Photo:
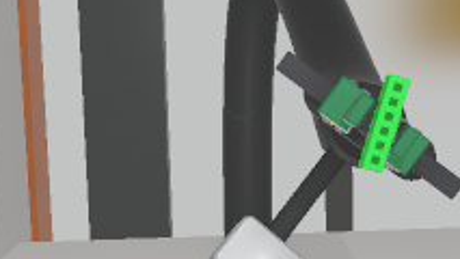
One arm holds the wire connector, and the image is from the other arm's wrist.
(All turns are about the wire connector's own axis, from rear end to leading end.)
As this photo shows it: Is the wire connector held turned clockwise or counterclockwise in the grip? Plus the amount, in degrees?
20 deg counterclockwise
